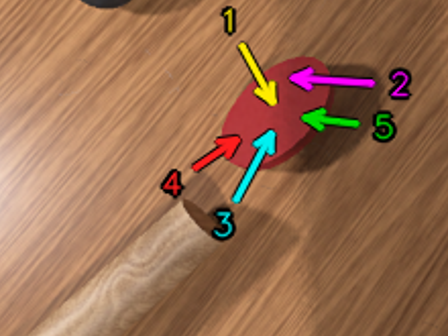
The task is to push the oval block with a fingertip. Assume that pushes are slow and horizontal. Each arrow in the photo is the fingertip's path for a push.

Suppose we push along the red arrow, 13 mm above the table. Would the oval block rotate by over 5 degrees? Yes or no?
No
